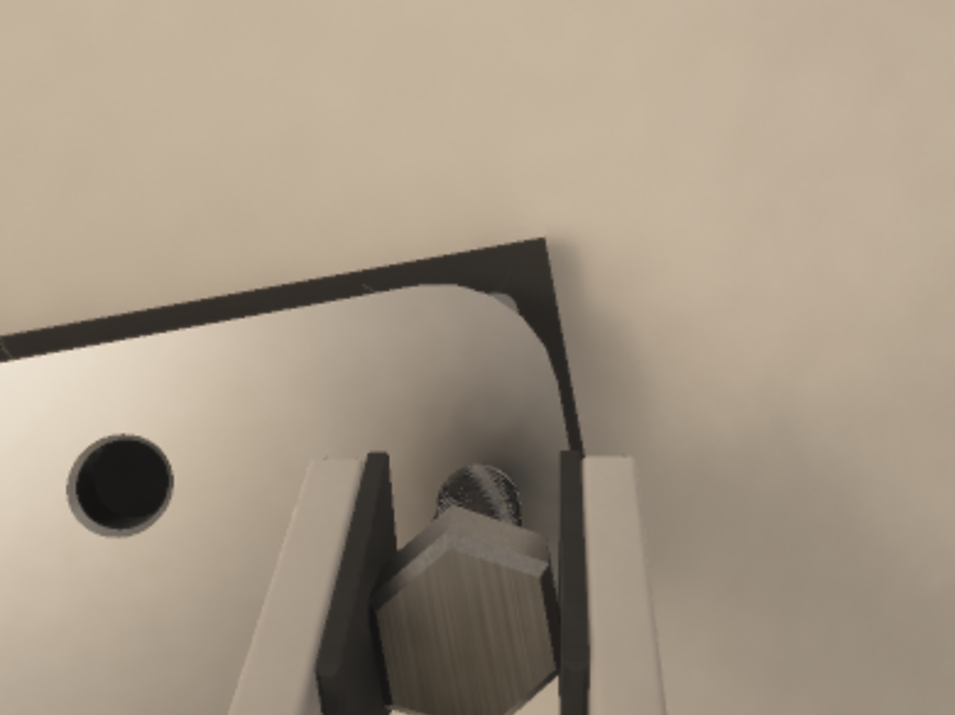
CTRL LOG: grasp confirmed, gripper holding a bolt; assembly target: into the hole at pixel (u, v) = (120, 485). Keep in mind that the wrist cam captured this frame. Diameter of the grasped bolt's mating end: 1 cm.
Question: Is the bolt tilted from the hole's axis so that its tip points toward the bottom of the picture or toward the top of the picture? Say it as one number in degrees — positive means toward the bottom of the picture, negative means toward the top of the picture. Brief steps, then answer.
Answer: Tip at (478, 503)
30 mm back along its center line: (468, 621)
If it were straight, that would be at (486, 587)
The difference has a component of 33.8 px toward the bottom of the picture
At about 11.95 px/mm, that's 33.8 / 11.95 = 2.8 mm
Its back end leans asin(2.8 / 30) = 5° that way, so its tip points toward the top of the picture
Answer: -5

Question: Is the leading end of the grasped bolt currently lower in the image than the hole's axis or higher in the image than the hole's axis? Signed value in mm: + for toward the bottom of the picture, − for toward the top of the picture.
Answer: 2.1

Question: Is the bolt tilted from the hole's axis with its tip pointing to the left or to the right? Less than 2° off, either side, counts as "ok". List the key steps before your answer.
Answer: Tip at (478, 503)
30 mm back along its center line: (468, 621)
If it were straight, that would be at (486, 587)
The difference has a component of 17.4 px to the left
At about 11.62 px/mm, that's 17.4 / 11.62 = 1.5 mm
Its back end leans asin(1.5 / 30) = 3° that way, so its tip points to the right
Answer: Right

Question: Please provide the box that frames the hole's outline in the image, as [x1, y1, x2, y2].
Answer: [73, 440, 166, 531]

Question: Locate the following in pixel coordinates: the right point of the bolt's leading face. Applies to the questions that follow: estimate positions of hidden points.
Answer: (519, 503)

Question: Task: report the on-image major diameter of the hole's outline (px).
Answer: 96 px

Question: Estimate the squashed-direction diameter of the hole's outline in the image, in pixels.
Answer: 88 px

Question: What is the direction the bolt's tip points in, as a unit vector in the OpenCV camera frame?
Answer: [-0.08, -0.01, 1.00]

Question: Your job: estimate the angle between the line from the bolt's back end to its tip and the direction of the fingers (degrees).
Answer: 26°

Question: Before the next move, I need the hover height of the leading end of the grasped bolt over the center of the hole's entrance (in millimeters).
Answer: 5.7 mm

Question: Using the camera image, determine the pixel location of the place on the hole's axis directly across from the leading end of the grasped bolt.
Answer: (102, 497)

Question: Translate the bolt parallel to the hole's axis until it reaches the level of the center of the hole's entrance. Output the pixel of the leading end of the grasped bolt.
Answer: (477, 492)
